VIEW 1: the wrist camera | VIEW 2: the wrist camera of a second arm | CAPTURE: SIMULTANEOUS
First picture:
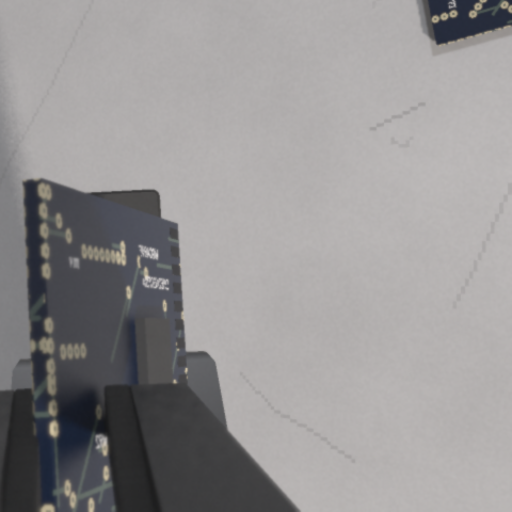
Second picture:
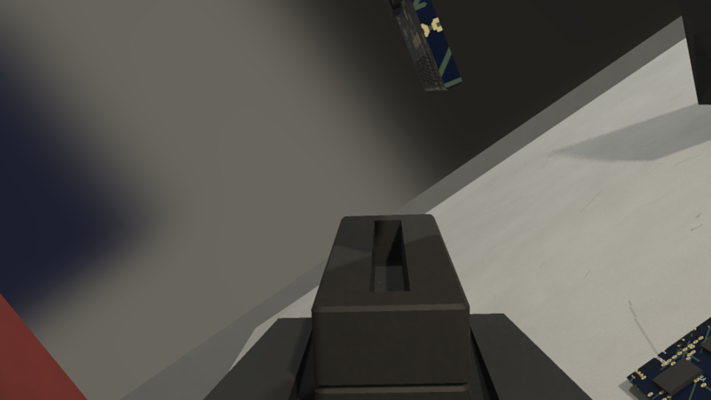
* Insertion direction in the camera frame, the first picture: [0.06, 0.11, 0.99]
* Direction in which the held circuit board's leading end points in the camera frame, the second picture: [0.38, 0.92, 0.12]
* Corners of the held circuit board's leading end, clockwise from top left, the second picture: [424, 91], [435, 86], [463, 83], [446, 90]
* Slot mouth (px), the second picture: [388, 248]
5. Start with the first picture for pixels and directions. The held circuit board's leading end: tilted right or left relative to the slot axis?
Right
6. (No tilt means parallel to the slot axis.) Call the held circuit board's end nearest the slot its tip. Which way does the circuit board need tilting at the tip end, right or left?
Left
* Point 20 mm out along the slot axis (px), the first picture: [124, 389]
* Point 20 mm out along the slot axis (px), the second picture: [383, 77]
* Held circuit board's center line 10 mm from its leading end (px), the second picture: [407, 5]
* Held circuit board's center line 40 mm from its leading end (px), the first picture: [51, 418]
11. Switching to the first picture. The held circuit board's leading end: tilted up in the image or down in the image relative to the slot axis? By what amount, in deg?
Up, 1 deg
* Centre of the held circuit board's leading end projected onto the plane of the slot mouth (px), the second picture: [442, 247]
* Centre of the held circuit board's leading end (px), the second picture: [439, 88]
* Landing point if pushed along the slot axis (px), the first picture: [167, 385]
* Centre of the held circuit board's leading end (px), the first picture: [181, 391]
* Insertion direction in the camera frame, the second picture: [0.03, 0.99, 0.14]
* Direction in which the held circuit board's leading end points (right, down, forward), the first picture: [0.40, 0.08, 0.91]
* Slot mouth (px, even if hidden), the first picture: [116, 382]
